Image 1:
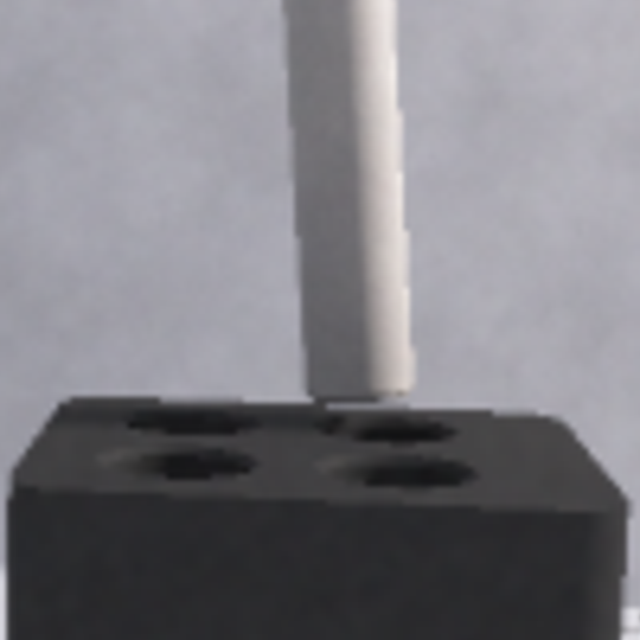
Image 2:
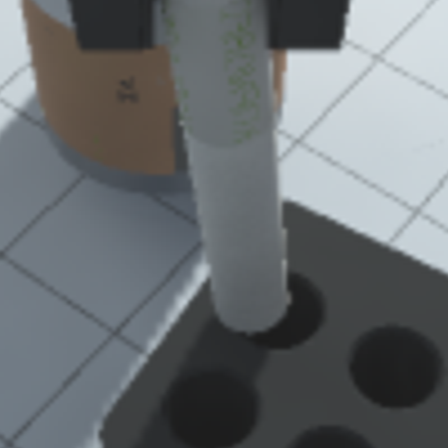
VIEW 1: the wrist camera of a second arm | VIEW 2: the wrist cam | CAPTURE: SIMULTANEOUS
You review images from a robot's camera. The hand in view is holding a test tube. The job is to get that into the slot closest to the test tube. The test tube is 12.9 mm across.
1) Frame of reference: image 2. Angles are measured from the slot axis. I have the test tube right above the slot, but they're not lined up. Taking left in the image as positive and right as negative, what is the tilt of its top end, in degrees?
4°
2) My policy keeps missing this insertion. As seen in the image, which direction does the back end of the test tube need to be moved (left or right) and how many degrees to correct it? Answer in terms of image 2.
Right, 4 degrees
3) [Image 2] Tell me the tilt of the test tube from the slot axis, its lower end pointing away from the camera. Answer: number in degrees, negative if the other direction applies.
4
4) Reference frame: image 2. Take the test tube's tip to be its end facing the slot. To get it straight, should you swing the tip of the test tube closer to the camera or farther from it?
closer
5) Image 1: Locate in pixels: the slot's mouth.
(384, 428)
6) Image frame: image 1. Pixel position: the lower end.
(359, 396)
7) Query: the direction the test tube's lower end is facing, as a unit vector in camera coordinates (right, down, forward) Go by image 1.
[0.06, 1.00, 0.05]
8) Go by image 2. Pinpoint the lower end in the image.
(251, 302)
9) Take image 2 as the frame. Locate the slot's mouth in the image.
(279, 310)
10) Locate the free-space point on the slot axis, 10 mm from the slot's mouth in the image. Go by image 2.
(281, 278)
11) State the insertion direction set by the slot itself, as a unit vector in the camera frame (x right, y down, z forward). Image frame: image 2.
[0.00, 0.51, 0.86]
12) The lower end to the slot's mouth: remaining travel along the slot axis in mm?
3.0 mm
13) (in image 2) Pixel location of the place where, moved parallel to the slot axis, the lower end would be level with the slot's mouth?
(251, 312)
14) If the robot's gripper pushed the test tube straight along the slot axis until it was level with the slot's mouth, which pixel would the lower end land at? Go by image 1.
(358, 421)
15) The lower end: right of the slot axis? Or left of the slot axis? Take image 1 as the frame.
Left
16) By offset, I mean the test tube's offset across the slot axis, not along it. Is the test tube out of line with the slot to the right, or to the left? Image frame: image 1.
left
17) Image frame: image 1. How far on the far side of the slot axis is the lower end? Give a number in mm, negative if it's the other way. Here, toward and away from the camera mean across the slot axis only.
3.9
